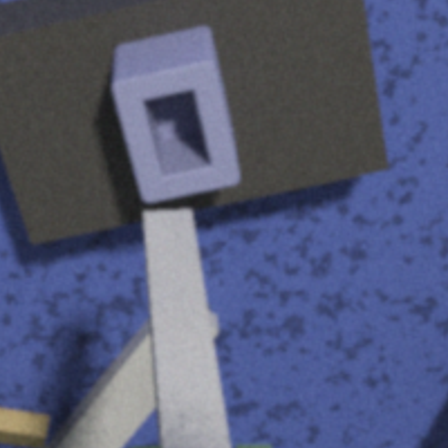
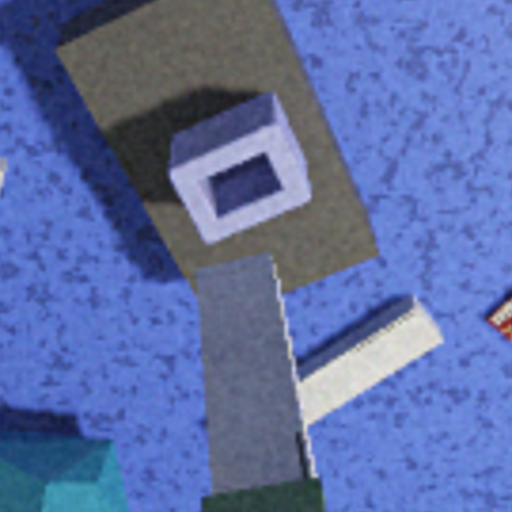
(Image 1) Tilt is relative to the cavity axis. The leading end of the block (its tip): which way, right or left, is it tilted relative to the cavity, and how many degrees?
Left, 2°

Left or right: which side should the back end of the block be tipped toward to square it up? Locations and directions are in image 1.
Left

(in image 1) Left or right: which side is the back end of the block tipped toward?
Right

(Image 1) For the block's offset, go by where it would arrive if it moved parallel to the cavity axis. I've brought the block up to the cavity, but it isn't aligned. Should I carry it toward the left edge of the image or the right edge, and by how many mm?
The right edge, 2.2 mm

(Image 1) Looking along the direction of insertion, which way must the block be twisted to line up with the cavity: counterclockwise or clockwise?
counterclockwise

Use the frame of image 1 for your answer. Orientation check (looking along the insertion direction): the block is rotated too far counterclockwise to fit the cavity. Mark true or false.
False

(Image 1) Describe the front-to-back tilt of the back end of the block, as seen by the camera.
Leaning toward the camera

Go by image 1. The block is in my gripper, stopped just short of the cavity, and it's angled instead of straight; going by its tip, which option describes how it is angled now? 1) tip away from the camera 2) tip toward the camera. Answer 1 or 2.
1
